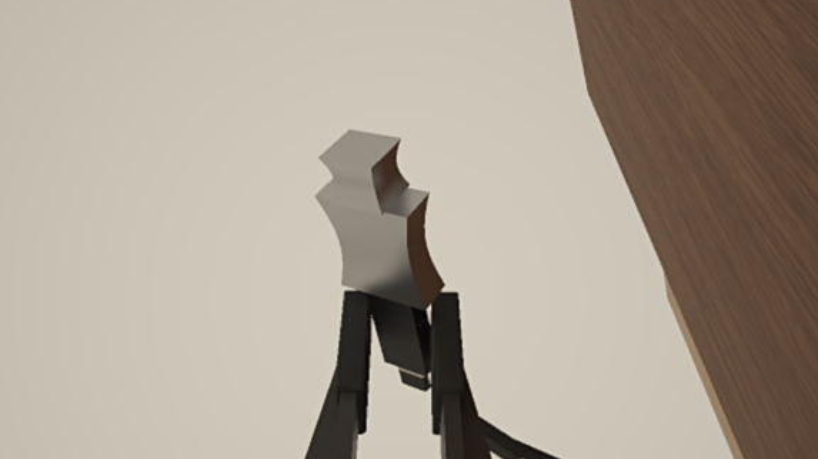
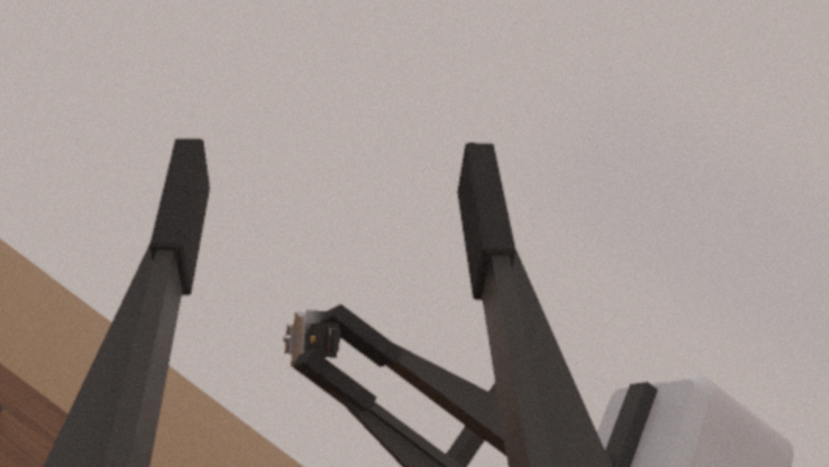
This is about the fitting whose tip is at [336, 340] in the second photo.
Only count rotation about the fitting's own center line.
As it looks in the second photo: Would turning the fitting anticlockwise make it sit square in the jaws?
no
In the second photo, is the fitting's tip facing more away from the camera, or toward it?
toward
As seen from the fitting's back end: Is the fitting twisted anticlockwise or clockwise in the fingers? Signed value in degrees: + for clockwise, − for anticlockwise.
31
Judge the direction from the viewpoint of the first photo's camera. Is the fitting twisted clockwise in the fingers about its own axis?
yes
